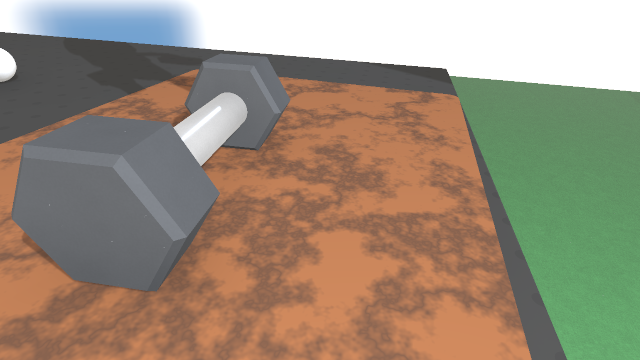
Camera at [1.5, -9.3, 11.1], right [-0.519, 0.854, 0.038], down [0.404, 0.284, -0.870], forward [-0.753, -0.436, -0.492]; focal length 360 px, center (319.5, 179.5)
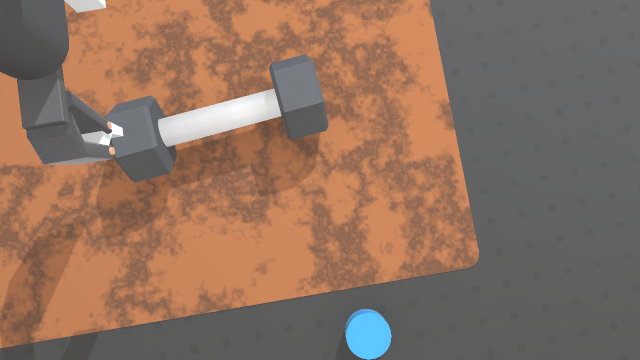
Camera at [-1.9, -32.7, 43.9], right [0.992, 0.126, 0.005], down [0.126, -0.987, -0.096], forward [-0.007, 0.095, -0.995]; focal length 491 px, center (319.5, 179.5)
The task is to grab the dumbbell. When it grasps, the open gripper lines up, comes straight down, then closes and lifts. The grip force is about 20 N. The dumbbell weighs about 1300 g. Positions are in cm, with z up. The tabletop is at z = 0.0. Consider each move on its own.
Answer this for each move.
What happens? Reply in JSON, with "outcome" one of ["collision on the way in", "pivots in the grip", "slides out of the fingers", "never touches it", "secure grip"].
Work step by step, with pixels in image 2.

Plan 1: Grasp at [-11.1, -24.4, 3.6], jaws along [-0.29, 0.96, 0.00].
Open fingertips: [213, 68] and [227, 161]
Their height above the table: 3.6 cm
Way in: clear.
The fingers overlap it by 0.6 cm from their tips.
They meet a corner or a slope.
That's too steep for friction to hold.
Answer: {"outcome": "slides out of the fingers"}

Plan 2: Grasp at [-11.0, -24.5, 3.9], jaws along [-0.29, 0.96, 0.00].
Open fingertips: [213, 67] and [227, 161]
Their height above the table: 3.9 cm
Way in: clear.
The fingers overlap it by 0.3 cm from their tips.
They meet a corner or a slope.
That's too steep for friction to hold.
Answer: {"outcome": "slides out of the fingers"}
